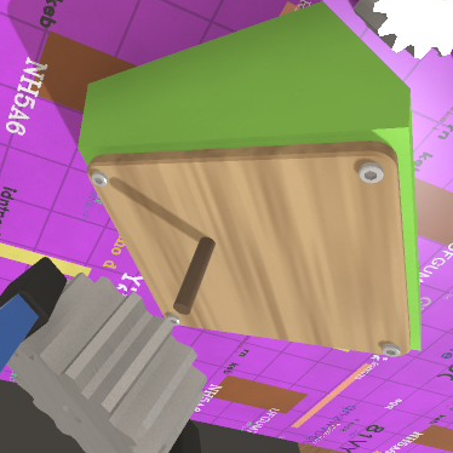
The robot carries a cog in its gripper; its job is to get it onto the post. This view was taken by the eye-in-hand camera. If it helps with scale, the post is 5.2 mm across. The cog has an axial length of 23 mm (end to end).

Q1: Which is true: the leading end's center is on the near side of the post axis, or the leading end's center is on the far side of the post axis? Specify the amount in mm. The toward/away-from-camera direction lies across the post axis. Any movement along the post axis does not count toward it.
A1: 6 mm to the near side

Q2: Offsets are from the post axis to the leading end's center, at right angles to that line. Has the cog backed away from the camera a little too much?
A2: No

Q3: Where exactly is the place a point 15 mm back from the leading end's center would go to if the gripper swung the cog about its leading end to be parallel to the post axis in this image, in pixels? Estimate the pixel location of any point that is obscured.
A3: (106, 393)

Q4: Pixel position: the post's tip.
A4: (181, 309)

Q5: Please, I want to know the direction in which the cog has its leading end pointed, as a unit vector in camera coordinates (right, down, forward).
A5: [0.57, -0.57, 0.59]

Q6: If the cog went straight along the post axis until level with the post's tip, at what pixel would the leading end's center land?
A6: (154, 285)

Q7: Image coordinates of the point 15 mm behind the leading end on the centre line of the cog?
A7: (94, 385)

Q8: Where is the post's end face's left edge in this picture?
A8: (173, 305)

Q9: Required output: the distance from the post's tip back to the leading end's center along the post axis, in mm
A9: 17

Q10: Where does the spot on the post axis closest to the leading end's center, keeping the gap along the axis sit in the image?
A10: (160, 362)

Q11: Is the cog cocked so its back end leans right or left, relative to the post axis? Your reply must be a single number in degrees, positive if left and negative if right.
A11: 13.4

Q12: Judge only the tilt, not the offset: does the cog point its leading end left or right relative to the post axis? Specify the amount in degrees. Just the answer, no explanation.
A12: 13.4 degrees right

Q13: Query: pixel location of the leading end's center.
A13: (131, 338)
